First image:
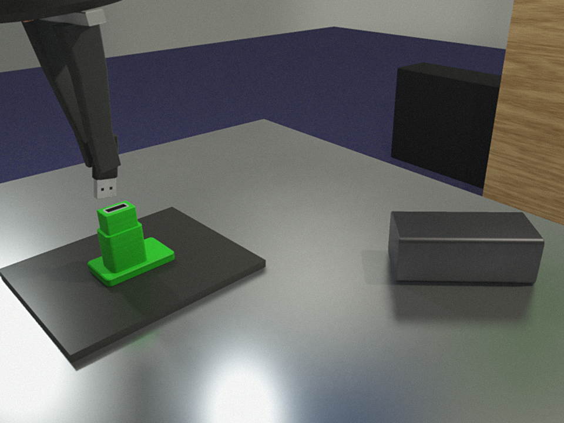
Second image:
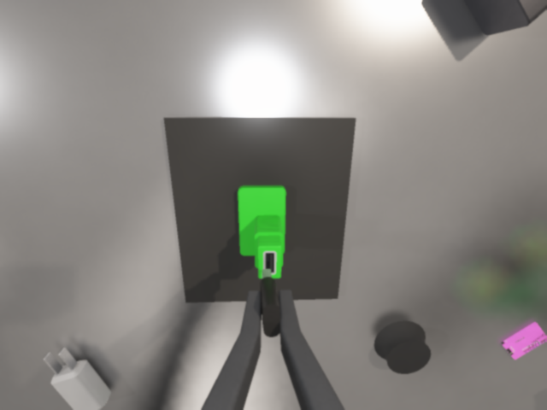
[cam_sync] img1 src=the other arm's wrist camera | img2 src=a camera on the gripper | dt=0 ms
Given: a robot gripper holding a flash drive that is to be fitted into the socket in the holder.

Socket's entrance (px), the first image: (116, 208)
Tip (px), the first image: (104, 196)
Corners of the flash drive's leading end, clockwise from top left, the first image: (93, 196), (112, 194), (116, 196), (97, 199)
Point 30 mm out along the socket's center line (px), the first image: (107, 161)
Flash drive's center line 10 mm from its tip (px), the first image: (105, 180)
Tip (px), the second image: (266, 279)
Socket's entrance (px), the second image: (269, 263)
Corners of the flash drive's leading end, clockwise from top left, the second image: (261, 269), (270, 268), (271, 290), (262, 290)
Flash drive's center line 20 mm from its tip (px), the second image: (269, 299)
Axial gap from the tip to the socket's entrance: 8.4 mm
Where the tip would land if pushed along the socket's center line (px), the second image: (266, 270)
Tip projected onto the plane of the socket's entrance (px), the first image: (107, 209)
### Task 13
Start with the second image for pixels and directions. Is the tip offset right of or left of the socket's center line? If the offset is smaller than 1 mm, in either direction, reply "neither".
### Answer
Left
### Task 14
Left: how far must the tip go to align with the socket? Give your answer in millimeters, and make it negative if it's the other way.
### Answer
-2.2
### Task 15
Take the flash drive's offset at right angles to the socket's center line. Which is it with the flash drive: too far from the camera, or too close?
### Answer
Too far from the camera, 4.6 mm.
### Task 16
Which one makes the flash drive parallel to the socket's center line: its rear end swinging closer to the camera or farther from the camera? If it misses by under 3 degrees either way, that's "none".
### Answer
Farther
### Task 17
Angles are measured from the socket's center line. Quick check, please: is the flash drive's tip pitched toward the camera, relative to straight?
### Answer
No
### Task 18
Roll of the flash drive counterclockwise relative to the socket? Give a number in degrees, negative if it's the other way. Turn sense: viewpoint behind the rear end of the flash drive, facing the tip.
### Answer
1
